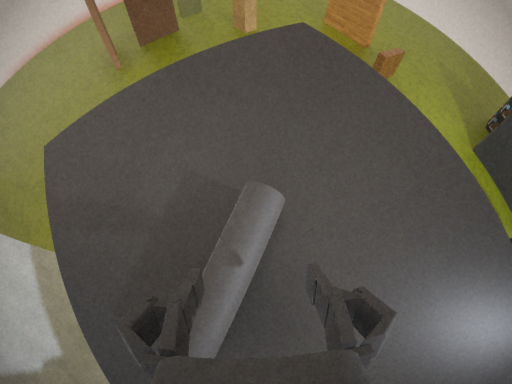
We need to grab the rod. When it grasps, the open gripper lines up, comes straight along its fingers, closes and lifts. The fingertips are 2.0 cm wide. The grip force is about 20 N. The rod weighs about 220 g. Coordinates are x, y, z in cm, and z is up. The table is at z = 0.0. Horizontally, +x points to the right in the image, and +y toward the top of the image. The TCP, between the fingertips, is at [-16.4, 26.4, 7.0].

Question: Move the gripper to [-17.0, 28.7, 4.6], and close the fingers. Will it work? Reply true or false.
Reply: false
